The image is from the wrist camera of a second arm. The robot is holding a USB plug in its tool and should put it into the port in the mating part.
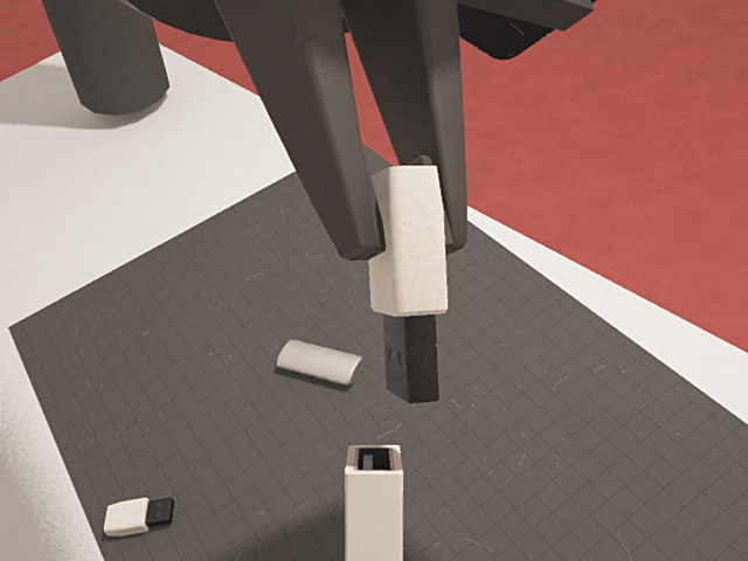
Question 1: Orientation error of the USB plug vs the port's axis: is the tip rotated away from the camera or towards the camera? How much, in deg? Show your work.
Tip at [411, 395]
30 mm back along its center line: [401, 185]
If it were straight, that would be at [412, 185]
The difference has a component of 0.0 px towards the camera
At about 0.7 px/mm, that's 0.0 / 0.7 = 0.0 mm
Its rear end leans asin(0.0 / 30) = 0° that way
=> 0°
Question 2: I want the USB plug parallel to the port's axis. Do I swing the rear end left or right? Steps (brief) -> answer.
Tip at [411, 395]
30 mm back along its center line: [401, 185]
If it were straight, that would be at [412, 185]
The difference has a component of 10.5 px left
At about 7.05 px/mm, that's 10.5 / 7.05 = 1.5 mm
Its rear end leans asin(1.5 / 30) = 3° that way, so its tip points right
=> right
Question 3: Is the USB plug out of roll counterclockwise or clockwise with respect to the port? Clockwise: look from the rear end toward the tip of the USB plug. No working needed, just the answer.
counterclockwise
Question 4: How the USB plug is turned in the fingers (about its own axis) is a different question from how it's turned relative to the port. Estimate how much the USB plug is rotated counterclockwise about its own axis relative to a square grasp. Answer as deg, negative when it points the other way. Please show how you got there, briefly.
Across its tip, its midline runs from [396, 396] to [426, 393]
Square in the fingers, that would run from [400, 397] to [423, 392]
So it's rolled about 27° clockwise
=> -27
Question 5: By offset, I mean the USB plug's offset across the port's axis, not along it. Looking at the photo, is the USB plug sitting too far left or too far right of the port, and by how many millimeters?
Too far right, 5.5 mm
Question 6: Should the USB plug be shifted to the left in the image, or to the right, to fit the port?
It should be shifted to the left.
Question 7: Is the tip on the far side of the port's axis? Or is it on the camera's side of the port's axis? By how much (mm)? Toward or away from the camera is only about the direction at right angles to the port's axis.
camera's side, 3.2 mm
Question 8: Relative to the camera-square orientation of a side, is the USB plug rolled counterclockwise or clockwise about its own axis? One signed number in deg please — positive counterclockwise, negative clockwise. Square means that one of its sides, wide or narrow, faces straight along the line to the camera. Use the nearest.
16
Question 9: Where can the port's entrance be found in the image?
[373, 458]
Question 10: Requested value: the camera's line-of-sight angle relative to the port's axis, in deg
75°
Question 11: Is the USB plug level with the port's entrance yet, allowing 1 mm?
no
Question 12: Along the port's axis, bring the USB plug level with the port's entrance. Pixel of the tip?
[411, 465]
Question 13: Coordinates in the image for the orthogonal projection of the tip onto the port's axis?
[373, 391]
